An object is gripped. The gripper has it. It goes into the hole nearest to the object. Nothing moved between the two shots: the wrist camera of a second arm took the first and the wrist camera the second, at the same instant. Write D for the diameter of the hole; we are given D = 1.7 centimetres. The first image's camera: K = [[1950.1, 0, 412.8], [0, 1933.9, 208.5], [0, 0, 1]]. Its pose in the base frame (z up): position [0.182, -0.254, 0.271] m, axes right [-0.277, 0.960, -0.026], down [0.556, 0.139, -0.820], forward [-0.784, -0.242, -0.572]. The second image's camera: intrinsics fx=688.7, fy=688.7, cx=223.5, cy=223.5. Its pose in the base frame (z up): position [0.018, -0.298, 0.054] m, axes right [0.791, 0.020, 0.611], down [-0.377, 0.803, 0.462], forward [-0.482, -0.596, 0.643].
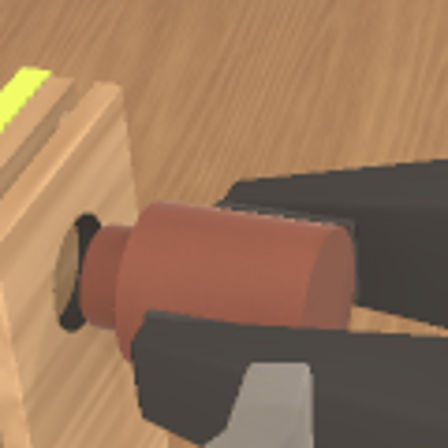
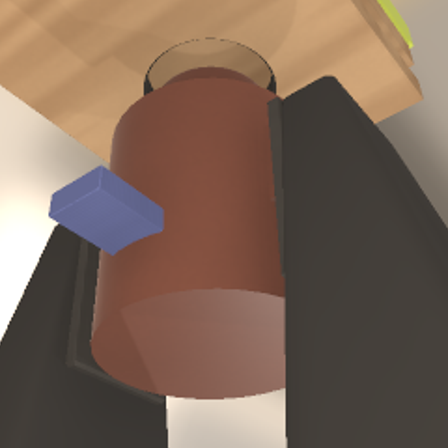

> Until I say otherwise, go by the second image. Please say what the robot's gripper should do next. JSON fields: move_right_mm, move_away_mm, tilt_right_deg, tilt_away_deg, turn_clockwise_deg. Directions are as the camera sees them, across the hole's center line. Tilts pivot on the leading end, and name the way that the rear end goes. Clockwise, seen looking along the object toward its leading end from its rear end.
{"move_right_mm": 0.0, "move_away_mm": 0.0, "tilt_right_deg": 0, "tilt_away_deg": 0, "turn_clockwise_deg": 0}
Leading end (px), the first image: (101, 275)
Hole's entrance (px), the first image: (80, 272)
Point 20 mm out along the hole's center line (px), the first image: (209, 292)
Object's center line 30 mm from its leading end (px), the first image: (298, 306)
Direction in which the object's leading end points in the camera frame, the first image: [-0.96, -0.14, 0.24]
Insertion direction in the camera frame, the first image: [-0.96, -0.14, 0.24]
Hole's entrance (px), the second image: (210, 92)
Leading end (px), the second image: (210, 110)
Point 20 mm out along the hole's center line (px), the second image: (211, 211)
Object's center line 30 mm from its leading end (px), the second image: (213, 313)
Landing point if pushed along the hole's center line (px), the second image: (210, 92)
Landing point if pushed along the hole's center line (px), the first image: (80, 272)
